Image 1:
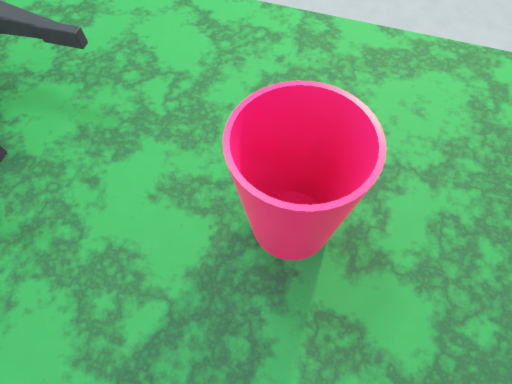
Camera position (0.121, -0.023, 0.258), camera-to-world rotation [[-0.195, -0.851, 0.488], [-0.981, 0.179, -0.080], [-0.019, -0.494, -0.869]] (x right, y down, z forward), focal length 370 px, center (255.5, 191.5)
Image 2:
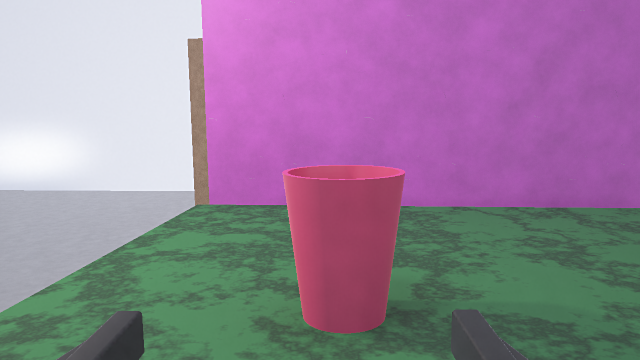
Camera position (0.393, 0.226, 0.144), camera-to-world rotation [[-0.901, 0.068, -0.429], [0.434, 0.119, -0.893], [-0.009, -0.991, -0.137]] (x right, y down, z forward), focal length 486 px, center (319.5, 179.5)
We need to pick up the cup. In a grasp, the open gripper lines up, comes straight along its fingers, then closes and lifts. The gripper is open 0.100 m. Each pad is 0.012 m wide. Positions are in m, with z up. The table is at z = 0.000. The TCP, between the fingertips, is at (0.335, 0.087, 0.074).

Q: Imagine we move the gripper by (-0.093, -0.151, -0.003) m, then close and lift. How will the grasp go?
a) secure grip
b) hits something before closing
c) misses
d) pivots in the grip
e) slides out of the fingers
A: a

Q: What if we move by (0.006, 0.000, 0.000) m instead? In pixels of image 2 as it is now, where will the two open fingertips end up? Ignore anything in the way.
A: (125, 335) and (437, 334)

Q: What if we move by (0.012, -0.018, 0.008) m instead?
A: (98, 295) and (388, 294)
